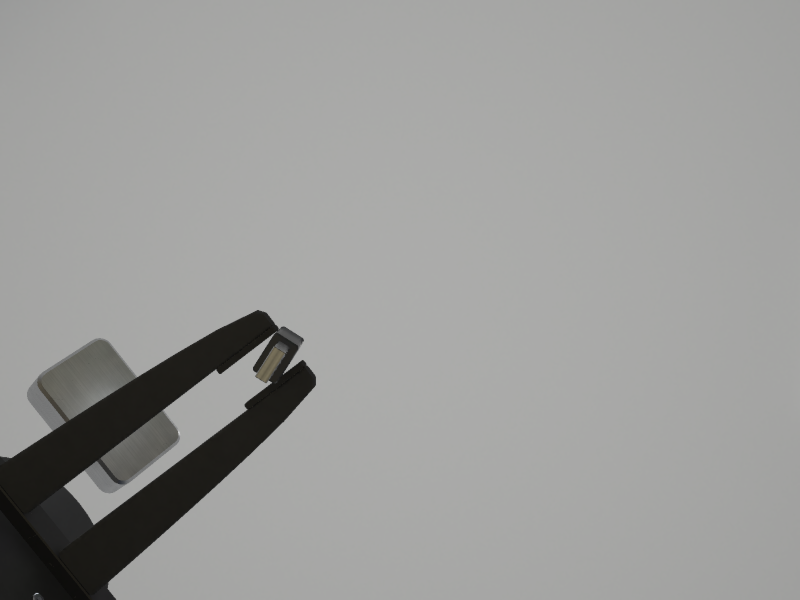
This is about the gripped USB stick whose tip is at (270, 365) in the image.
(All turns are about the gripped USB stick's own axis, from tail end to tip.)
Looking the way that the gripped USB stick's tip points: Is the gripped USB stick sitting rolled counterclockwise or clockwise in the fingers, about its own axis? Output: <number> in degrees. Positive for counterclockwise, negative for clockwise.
-20

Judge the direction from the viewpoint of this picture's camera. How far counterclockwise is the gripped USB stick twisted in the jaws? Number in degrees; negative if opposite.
20

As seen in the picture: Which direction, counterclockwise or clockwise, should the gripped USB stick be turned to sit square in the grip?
clockwise
